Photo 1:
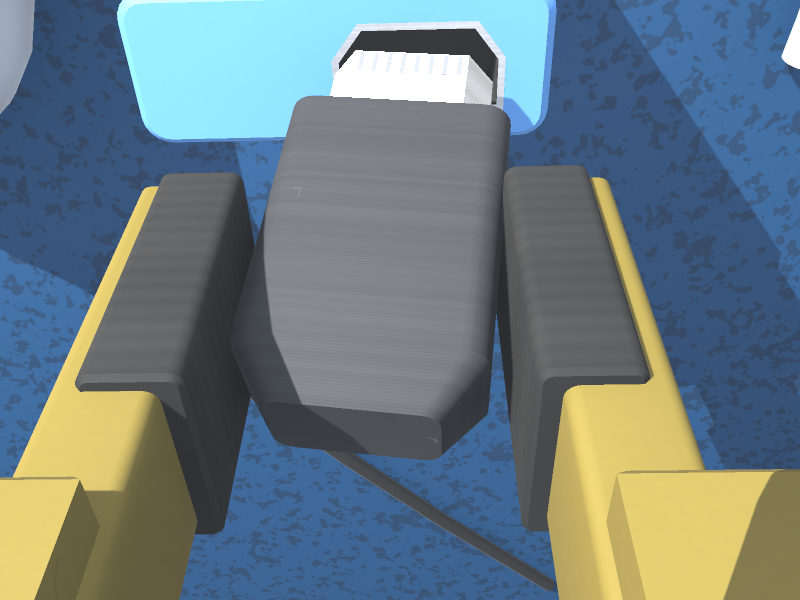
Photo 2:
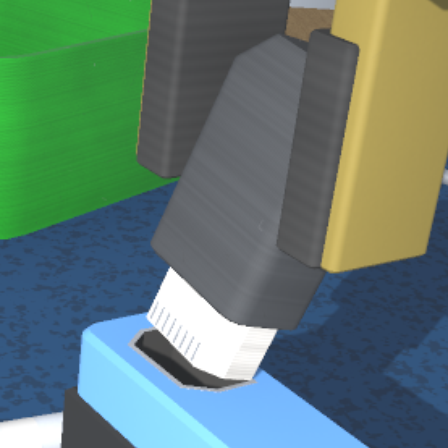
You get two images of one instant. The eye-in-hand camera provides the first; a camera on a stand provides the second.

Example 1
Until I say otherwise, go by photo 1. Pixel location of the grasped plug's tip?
(413, 83)

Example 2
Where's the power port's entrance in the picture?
(418, 69)

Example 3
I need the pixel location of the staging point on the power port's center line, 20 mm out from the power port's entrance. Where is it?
(419, 143)

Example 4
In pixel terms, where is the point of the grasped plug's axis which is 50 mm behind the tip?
(354, 426)

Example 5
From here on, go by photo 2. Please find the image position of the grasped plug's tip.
(192, 344)

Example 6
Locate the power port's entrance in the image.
(185, 358)

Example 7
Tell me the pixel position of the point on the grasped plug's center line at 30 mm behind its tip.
(271, 183)

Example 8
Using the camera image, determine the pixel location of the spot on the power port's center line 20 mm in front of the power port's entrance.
(199, 248)

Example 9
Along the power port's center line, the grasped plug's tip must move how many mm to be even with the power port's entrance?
2.8 mm

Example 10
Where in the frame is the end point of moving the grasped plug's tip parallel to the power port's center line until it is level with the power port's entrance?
(190, 359)

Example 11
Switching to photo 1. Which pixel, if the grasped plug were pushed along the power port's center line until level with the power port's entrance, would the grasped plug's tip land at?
(413, 73)

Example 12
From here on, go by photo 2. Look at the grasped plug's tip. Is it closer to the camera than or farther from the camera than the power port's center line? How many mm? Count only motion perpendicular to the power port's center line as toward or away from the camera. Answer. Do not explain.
closer, 0.1 mm

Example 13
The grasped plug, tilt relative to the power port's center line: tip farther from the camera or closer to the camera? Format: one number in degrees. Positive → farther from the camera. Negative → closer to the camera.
-5

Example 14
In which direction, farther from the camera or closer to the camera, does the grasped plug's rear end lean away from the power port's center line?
farther

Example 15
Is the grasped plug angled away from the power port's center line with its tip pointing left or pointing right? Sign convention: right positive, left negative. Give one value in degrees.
-17

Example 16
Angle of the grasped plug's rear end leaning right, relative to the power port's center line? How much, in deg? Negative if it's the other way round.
17

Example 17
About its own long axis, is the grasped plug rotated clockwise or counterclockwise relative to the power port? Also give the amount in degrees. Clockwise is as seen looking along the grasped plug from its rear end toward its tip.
0 degrees

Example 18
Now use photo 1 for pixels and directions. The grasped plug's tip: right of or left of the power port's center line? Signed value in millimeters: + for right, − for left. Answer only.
-0.7

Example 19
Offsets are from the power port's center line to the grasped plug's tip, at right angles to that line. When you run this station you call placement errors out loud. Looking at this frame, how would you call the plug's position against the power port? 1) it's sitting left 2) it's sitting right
1
